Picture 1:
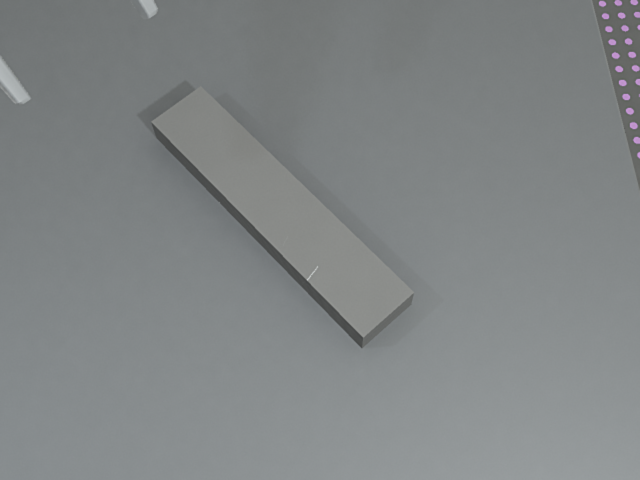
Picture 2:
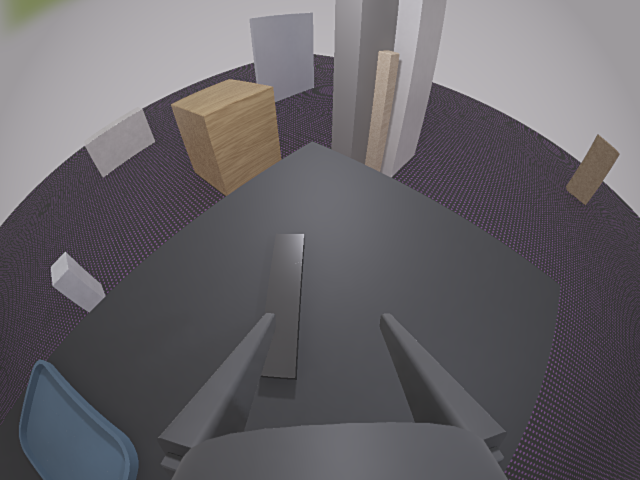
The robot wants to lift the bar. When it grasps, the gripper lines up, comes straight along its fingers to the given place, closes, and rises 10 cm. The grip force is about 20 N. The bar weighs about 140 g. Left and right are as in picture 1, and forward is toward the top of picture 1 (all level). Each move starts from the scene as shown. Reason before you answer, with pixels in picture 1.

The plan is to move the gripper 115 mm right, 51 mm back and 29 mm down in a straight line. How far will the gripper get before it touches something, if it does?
Path of the gripper's tip: [89, 57] to [324, 177]
Height above the table: 138 mm to 109 mm
Nothing is in the way.
Answer: All the way

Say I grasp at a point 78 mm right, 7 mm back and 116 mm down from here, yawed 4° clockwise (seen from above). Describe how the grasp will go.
Open fingertips: [215, 216] and [307, 154]
Their height above the table: 23 mm
Way in: clear.
The fingers overlap it by 2 mm from their tips.
They meet a corner or a slope.
That's too steep for friction to hold.
Answer: It slips out as the fingers close.
